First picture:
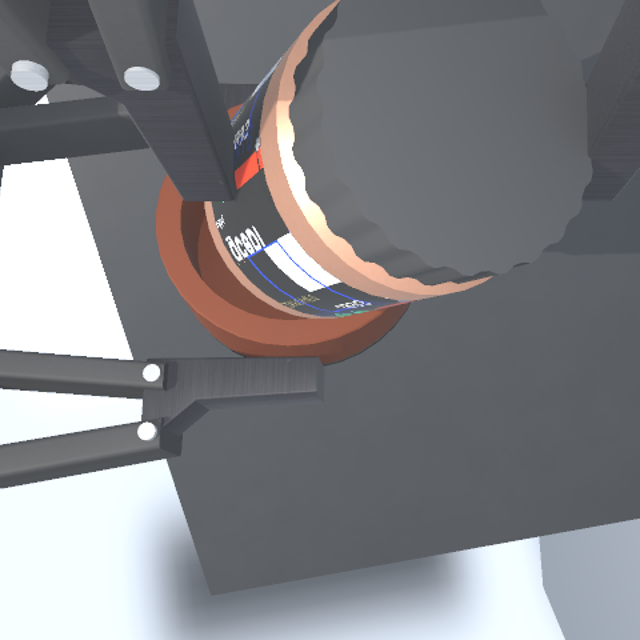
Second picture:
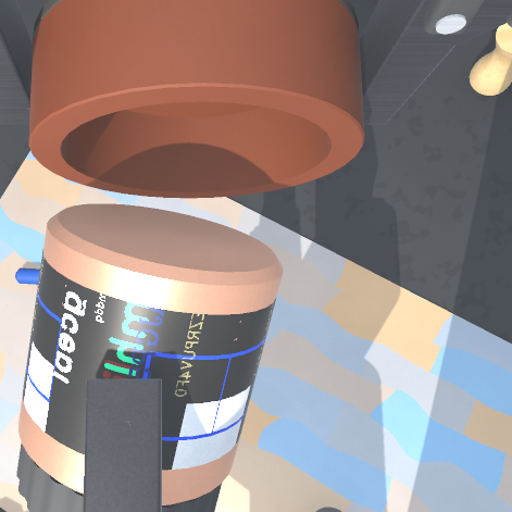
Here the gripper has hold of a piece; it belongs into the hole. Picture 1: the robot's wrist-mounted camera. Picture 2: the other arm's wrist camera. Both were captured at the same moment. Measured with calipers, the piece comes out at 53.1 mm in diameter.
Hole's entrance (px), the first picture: (293, 212)
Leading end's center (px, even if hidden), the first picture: (315, 206)
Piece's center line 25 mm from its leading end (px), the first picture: (360, 179)
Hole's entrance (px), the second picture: (194, 156)
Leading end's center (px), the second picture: (168, 233)
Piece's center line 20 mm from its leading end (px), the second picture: (151, 315)
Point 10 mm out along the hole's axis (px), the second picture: (194, 201)
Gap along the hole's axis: 15.5 mm
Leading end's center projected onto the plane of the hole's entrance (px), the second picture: (167, 166)
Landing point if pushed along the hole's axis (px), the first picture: (319, 233)
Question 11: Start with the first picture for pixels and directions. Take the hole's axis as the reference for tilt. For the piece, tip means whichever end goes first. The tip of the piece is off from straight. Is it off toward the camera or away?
away
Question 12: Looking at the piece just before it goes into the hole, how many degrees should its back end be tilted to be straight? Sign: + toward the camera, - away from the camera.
-17°
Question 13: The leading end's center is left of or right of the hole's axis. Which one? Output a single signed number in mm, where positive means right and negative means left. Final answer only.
+5.6
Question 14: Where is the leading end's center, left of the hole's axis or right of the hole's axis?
Right
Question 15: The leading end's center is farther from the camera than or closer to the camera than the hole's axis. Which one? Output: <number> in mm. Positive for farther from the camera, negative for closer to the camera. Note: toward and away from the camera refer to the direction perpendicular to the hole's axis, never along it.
-6.9
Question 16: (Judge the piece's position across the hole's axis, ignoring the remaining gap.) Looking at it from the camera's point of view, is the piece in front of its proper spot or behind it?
front
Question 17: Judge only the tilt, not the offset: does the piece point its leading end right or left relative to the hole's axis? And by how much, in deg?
22 deg left
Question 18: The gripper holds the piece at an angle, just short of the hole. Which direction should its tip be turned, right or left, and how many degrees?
Right, 22 degrees
